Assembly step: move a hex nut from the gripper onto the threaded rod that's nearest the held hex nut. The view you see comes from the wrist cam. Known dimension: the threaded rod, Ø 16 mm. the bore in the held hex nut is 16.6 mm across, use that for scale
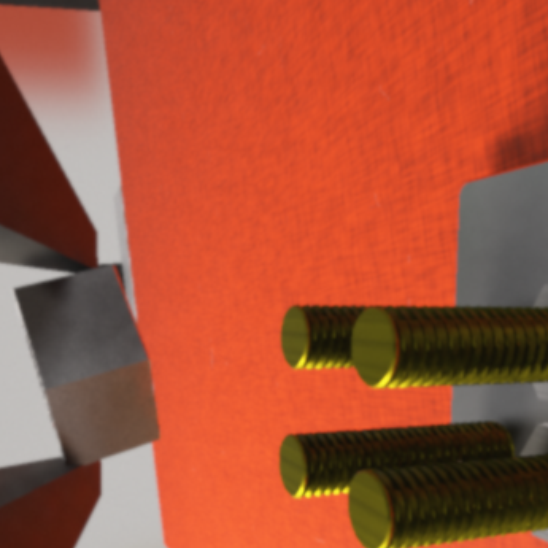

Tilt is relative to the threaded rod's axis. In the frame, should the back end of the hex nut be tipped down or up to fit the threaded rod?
up
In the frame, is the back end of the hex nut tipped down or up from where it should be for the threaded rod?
down
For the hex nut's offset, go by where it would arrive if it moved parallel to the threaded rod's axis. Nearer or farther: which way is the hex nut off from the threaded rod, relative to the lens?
Nearer
